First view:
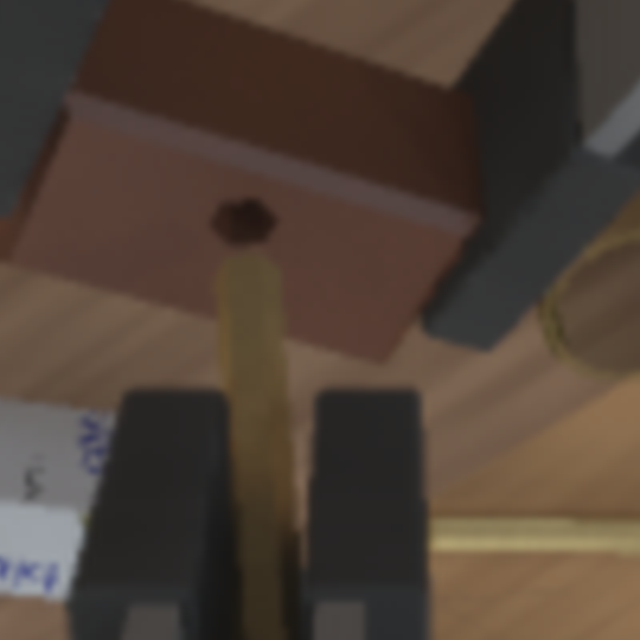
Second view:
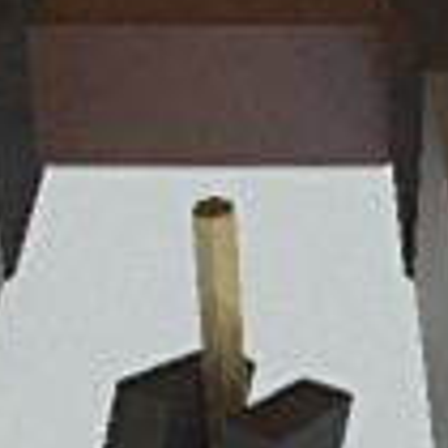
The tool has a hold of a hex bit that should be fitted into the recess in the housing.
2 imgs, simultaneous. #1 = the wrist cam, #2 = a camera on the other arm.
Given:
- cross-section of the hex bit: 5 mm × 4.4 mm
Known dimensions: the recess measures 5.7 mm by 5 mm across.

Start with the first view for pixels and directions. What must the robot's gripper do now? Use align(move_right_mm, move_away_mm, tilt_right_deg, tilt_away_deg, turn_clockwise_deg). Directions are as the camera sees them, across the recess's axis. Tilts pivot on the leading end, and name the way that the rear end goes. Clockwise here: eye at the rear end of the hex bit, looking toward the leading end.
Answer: align(-0.3, 1.4, -2, 0, 2)
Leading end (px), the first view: [247, 271]
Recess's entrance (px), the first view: [243, 222]
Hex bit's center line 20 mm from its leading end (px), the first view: [259, 477]
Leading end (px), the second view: [213, 205]
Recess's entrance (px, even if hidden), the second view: [214, 144]
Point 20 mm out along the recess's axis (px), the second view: [218, 305]
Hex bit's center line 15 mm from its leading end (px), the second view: [221, 326]
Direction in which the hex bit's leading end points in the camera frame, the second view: [-0.04, -0.93, -0.37]
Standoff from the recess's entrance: 6.6 mm
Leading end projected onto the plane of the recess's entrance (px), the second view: [211, 150]
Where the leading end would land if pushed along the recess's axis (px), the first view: [247, 210]
